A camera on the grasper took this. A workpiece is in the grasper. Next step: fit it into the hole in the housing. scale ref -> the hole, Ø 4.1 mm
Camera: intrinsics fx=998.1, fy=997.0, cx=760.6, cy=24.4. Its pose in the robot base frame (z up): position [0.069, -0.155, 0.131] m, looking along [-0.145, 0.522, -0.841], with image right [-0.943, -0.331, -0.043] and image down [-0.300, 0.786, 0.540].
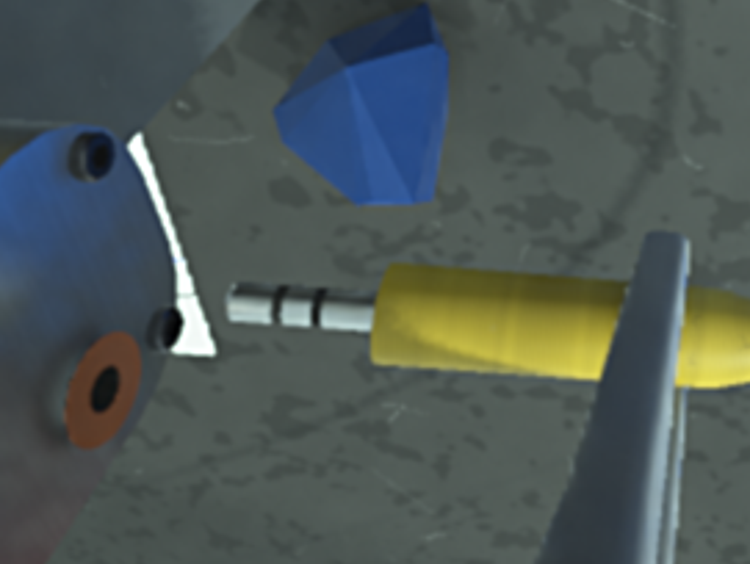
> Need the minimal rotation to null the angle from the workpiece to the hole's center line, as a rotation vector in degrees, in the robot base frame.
[-1, 4, 6]
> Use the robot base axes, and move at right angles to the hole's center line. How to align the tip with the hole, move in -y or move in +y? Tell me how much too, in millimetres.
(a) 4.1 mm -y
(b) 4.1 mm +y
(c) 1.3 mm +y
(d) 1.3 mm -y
b
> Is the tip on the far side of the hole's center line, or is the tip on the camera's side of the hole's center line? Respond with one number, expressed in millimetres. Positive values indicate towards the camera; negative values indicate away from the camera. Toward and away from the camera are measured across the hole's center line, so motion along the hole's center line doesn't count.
-0.9
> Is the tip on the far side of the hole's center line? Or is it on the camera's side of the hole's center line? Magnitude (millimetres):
far side, 0.9 mm
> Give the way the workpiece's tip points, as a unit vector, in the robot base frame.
[0.98, 0.19, 0.07]
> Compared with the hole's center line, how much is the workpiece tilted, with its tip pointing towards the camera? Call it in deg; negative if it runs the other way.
8
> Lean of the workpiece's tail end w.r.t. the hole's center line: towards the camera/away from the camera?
away
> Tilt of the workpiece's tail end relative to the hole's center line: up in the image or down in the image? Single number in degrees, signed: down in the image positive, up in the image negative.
1
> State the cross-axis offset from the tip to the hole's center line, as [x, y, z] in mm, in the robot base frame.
[-1.3, 4.1, 7.1]
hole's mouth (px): (104, 389)
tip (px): (230, 300)
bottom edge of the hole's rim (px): (98, 413)
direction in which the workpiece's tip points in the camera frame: [-0.99, -0.11, -0.10]
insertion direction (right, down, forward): [-1.00, -0.05, 0.02]
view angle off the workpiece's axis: 70 degrees
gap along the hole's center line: 9.0 mm
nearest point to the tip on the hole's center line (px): (203, 395)
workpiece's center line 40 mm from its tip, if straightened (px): (658, 325)
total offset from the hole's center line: 8.3 mm
